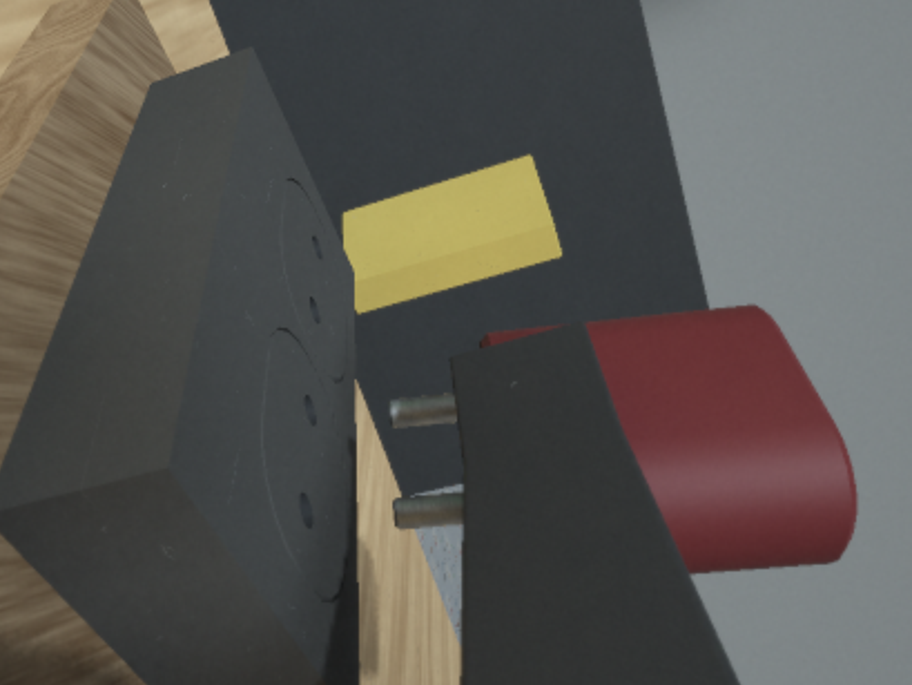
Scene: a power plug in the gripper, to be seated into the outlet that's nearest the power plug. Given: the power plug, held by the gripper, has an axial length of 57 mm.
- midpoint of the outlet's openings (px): (308, 457)
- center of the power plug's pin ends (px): (391, 461)
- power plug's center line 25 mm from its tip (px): (563, 445)
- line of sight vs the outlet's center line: 73°
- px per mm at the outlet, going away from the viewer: 2.0
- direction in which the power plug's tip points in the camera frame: [-0.99, 0.11, 0.10]
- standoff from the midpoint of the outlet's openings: 10.9 mm
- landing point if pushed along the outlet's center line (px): (322, 477)
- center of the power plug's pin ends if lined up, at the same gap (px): (379, 440)

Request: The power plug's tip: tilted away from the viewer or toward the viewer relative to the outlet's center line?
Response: toward

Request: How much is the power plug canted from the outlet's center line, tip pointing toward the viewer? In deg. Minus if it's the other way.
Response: 9

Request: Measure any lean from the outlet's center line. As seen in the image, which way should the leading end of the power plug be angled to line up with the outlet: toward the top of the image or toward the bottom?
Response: bottom

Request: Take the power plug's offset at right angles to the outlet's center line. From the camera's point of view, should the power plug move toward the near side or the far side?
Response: Toward the near side.

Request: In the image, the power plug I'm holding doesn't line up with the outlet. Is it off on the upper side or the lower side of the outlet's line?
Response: lower

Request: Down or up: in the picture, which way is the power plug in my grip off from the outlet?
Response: down
